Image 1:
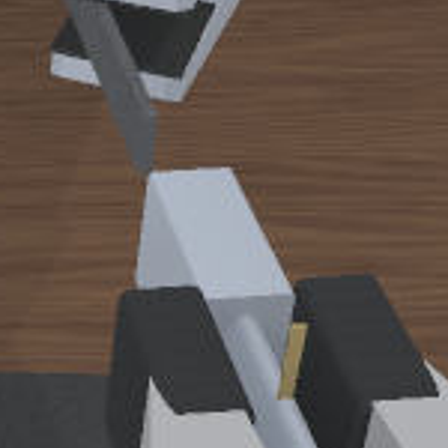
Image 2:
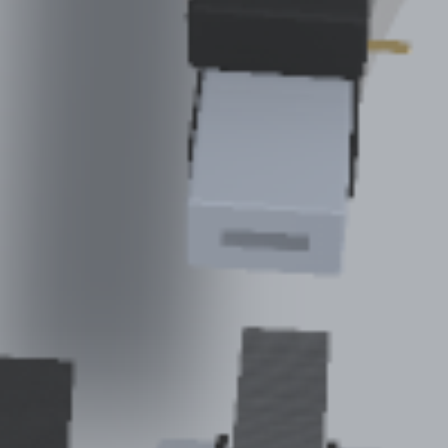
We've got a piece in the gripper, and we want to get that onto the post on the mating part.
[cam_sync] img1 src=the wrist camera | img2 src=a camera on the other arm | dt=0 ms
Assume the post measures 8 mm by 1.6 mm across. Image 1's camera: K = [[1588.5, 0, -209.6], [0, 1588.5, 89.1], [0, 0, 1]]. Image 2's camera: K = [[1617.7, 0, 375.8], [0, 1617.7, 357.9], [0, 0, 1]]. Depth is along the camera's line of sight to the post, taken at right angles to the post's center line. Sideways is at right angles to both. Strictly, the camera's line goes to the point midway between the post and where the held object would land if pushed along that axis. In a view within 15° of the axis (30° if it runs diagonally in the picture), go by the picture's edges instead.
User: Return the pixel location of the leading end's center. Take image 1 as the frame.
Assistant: (181, 225)
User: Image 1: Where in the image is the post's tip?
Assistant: (148, 145)
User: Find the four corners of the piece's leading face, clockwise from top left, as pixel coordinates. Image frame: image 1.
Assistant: (147, 170), (231, 165), (213, 276), (134, 282)
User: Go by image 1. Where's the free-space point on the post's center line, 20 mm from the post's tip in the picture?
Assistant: (197, 257)
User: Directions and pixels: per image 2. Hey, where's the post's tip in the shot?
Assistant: (286, 335)
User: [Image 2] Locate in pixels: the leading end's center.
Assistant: (265, 240)
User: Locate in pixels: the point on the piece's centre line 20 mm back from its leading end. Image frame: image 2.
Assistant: (277, 108)
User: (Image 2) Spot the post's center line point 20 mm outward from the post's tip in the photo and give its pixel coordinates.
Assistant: (296, 189)
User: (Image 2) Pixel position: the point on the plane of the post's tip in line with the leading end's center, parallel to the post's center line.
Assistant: (257, 326)
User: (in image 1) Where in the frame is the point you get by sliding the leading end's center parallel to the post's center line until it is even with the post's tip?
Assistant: (154, 164)
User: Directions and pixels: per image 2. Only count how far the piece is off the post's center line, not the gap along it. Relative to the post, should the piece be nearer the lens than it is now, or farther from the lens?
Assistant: Farther
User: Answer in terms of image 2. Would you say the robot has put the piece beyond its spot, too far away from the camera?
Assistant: No
